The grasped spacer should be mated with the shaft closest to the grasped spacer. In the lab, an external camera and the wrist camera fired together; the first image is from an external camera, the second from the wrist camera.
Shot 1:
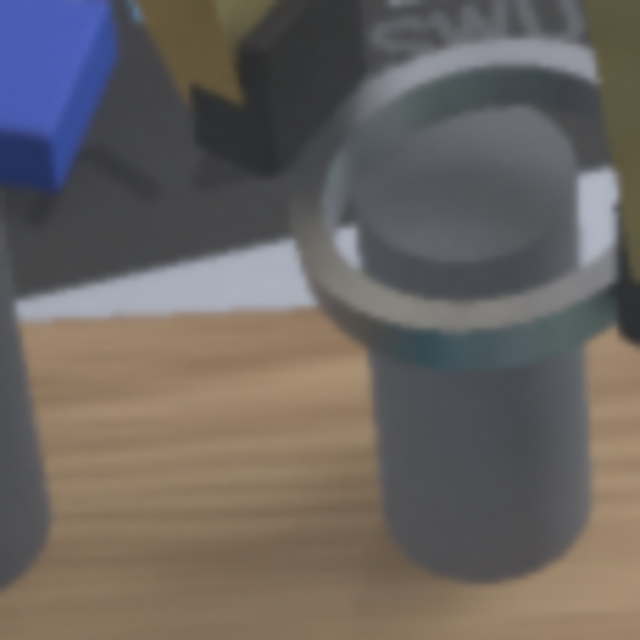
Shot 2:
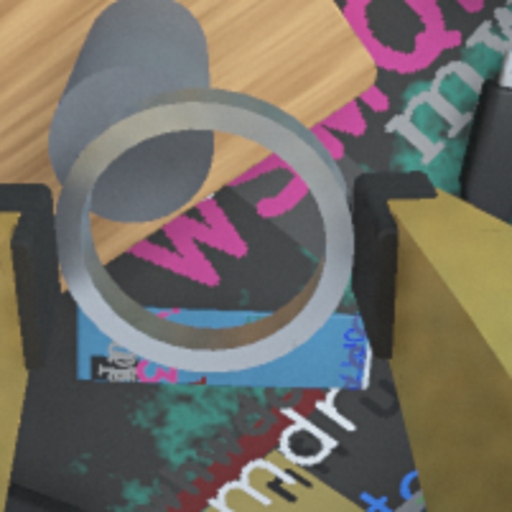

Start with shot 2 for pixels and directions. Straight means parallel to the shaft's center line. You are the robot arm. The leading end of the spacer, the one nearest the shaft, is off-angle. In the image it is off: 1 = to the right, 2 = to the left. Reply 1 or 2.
1

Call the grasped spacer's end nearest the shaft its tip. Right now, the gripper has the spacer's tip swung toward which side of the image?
Right

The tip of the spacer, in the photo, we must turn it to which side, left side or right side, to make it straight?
left

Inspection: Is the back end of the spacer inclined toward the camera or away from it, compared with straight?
The back end is inclined 2.4° away from the camera.

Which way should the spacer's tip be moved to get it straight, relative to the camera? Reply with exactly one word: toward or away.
away

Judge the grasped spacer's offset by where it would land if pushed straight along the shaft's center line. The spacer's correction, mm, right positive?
-10.2 mm

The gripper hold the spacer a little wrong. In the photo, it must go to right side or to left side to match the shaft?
Left side

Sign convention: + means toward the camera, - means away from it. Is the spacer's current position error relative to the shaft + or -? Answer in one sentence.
The error is -.

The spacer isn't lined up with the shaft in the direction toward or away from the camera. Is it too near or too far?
Too far

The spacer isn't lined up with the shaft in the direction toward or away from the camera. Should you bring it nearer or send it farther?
Nearer
